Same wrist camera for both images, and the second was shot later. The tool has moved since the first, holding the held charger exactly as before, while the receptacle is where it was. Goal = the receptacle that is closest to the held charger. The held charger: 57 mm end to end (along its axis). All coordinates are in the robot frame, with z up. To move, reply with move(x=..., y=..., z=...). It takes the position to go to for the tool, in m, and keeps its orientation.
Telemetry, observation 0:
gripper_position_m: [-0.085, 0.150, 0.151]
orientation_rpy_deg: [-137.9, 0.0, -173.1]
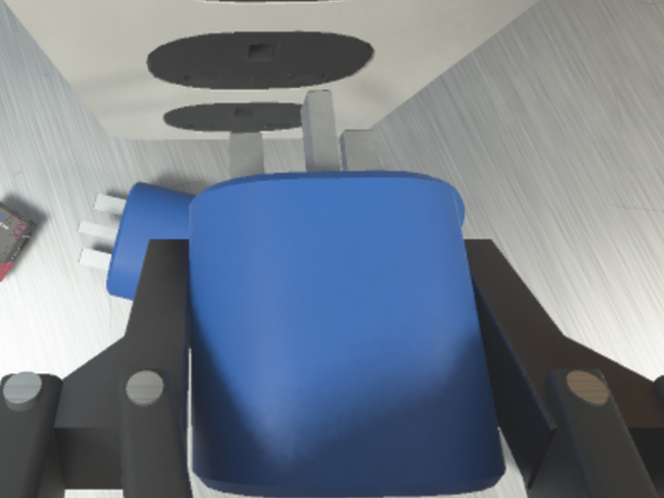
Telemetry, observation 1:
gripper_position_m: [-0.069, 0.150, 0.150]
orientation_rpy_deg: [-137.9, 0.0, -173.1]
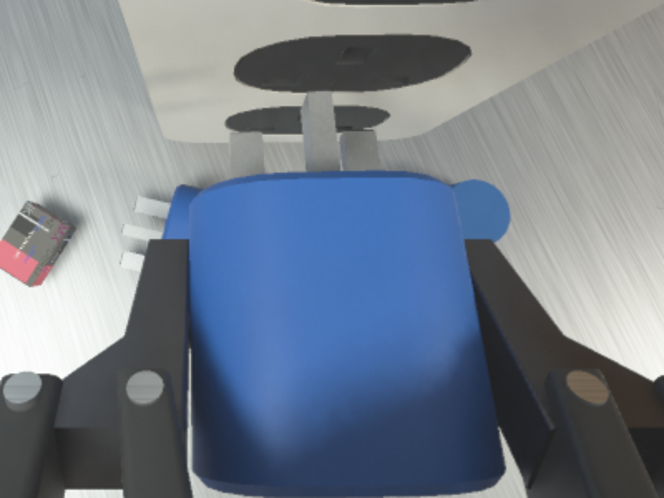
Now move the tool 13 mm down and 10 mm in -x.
move(x=-0.079, y=0.150, z=0.137)
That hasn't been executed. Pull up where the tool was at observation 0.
[-0.085, 0.150, 0.151]
